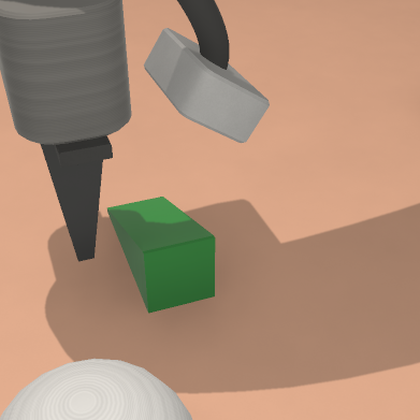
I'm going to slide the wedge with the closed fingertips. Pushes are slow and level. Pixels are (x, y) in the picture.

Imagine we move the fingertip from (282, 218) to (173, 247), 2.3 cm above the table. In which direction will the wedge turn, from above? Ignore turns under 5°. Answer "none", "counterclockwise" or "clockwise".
clockwise
